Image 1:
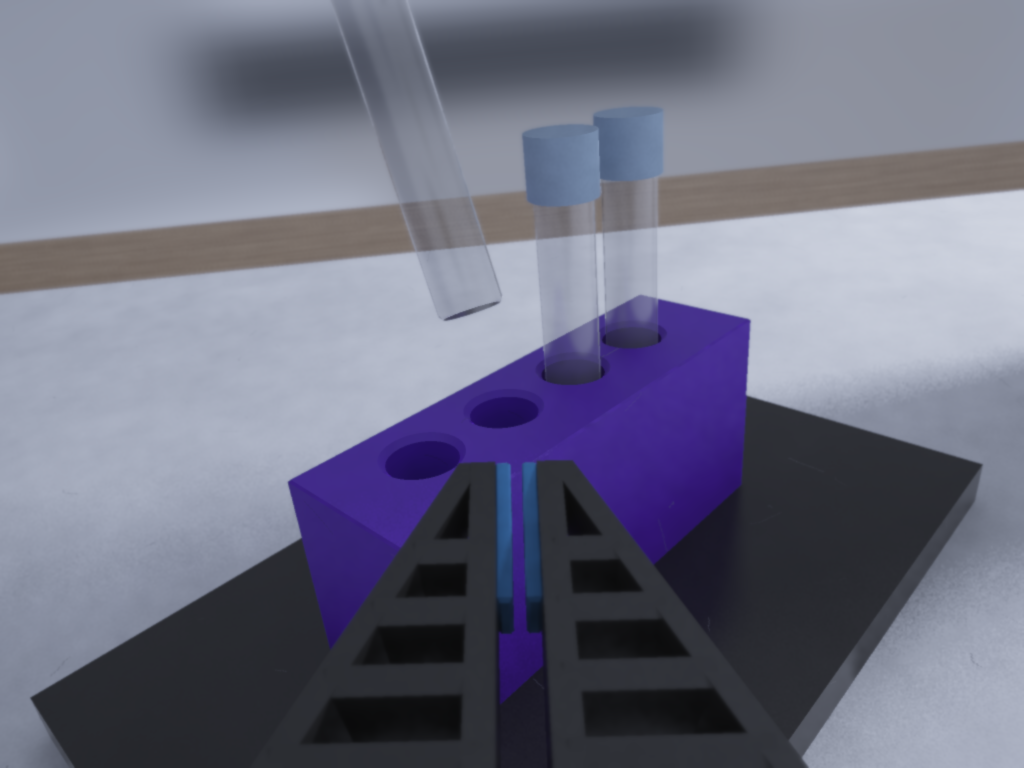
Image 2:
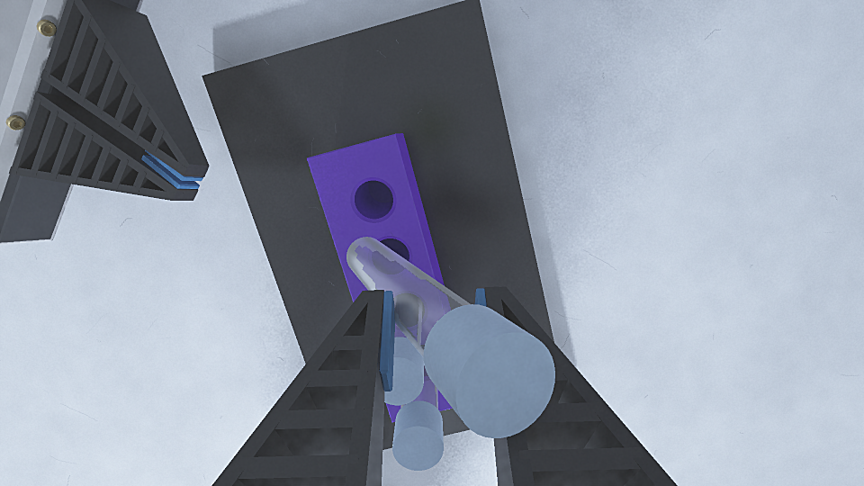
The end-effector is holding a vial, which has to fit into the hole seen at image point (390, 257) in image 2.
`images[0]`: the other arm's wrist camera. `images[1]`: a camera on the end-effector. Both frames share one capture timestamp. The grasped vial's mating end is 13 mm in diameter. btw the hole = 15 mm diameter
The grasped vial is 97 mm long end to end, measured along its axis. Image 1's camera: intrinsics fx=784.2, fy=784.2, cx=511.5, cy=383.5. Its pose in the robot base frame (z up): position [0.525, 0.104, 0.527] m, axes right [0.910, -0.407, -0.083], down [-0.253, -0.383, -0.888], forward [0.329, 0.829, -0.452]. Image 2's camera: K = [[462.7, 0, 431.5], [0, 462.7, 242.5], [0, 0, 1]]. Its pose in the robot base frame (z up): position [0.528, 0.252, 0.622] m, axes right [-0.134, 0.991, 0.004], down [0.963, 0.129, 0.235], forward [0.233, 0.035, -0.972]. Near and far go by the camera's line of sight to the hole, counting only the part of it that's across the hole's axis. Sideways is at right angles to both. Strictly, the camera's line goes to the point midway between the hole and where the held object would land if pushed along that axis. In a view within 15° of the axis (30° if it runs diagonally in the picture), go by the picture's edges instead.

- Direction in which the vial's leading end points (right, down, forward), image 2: [-0.34, -0.16, 0.93]
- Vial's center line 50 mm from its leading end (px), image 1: [383, 45]
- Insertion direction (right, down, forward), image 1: [0.08, 0.89, 0.45]
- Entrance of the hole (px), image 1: [503, 407]
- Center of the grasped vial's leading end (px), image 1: [471, 311]
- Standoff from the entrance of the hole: 26.5 mm
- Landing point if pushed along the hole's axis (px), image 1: [485, 430]
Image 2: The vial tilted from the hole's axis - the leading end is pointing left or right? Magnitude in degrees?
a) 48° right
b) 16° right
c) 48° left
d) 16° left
d
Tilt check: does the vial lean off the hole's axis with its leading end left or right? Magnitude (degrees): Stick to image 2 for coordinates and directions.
Left, 16°
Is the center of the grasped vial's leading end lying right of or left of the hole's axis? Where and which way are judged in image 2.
Left
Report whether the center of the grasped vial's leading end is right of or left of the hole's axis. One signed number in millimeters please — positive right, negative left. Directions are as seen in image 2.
-8.5
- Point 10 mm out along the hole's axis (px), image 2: [388, 264]
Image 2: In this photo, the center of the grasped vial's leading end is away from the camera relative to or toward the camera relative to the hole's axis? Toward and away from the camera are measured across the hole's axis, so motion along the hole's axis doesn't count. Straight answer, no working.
Toward
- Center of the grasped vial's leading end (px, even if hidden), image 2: [365, 255]
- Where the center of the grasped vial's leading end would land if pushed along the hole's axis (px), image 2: [374, 237]
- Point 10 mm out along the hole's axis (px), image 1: [499, 366]
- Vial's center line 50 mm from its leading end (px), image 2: [409, 295]
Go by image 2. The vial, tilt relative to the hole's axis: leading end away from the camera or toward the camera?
Away
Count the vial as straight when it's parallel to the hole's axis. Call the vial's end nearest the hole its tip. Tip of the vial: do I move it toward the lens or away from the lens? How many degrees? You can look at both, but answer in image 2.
Toward the lens, 11°
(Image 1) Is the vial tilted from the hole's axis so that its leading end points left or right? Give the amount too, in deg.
Right, 12°
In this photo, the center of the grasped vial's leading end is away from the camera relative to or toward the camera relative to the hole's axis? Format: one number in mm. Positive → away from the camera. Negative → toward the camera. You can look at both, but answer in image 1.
-8.9
